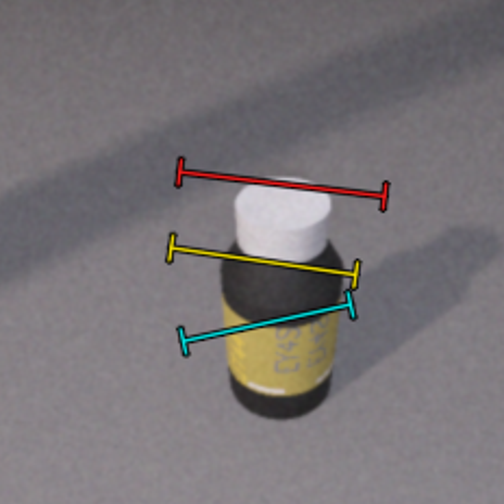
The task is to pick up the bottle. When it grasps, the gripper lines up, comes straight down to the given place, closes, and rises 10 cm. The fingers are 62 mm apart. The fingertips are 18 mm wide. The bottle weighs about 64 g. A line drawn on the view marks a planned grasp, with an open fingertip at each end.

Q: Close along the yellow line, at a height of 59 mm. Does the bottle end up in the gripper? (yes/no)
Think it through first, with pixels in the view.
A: Open fingertips: (171, 247) and (355, 274)
Way in: clear.
The fingers overlap it by 23 mm from their tips.
Width at the pads: 37 mm
Once gripped, the pads press on it about 30° from head-on.
Weight: about 64 g
Center of mass: (281, 312), 1 mm horizontally from the middle of where it's gripped
The pads can hold that.
Answer: yes
